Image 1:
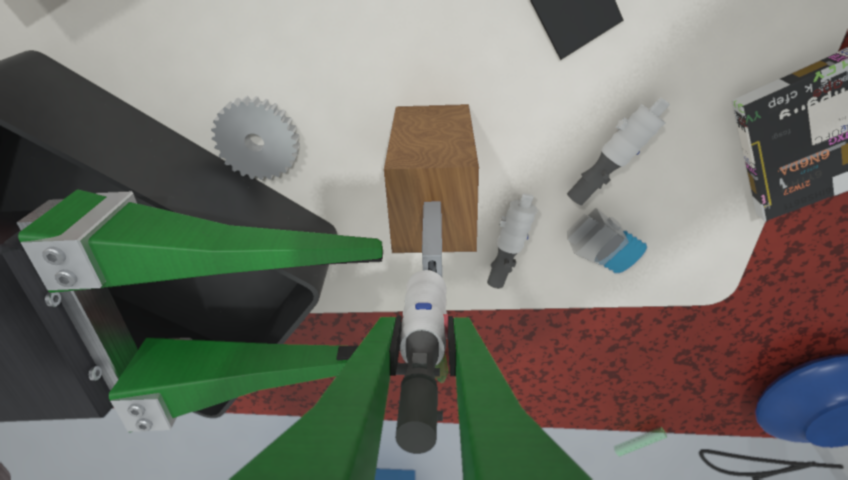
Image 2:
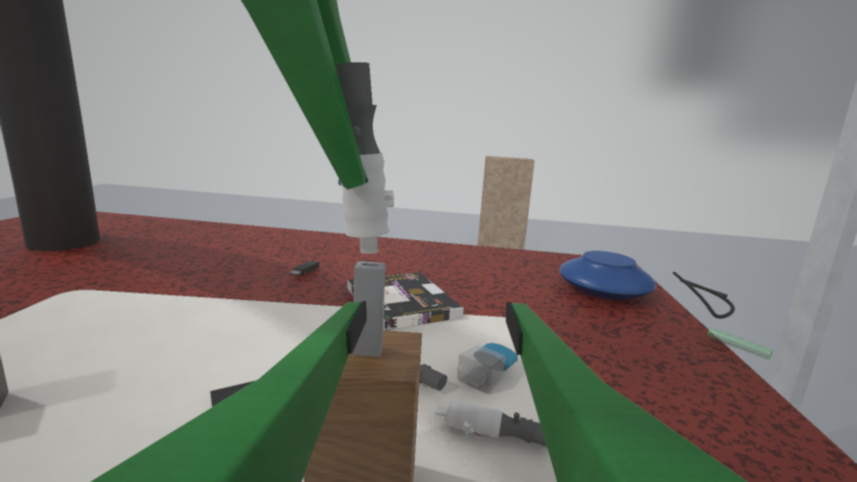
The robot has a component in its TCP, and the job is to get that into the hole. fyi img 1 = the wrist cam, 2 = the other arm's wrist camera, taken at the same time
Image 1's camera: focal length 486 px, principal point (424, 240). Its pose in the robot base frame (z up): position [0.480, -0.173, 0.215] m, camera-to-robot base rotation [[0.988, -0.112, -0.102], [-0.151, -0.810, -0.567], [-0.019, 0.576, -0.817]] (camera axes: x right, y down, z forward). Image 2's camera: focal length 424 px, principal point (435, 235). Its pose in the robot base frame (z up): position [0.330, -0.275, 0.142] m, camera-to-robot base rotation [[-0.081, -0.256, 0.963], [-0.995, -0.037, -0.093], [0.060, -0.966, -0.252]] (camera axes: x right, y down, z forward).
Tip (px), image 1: (427, 277)
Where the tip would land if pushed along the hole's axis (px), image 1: (427, 267)
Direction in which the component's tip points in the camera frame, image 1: [0.05, -0.49, 0.87]
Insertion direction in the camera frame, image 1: [0.02, -0.58, 0.82]
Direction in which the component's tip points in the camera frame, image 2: [0.04, 0.96, 0.27]
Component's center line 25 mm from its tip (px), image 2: (362, 176)
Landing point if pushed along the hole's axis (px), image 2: (369, 266)
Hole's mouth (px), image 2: (370, 264)

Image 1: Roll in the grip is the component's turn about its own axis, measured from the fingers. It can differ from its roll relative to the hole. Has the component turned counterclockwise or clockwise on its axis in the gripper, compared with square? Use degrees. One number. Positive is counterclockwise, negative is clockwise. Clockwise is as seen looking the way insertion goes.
0

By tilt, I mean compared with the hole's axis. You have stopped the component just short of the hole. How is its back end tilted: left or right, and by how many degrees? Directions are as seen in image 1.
Left, 2°
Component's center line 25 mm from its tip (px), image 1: (423, 331)
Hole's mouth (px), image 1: (432, 267)

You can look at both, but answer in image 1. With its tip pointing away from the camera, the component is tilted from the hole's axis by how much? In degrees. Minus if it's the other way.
+6

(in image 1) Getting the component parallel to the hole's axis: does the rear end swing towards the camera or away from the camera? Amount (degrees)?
6° away

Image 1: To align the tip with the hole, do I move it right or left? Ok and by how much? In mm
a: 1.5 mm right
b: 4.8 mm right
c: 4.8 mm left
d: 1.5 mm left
a

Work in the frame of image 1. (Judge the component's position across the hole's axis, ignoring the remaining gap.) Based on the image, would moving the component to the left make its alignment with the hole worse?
Yes
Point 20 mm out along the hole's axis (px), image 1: (431, 312)
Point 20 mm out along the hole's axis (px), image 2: (371, 206)
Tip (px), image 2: (369, 252)
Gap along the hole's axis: 4.8 mm

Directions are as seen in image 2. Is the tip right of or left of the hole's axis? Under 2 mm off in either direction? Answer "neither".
neither

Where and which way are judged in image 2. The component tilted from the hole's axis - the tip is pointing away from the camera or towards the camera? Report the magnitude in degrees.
0°
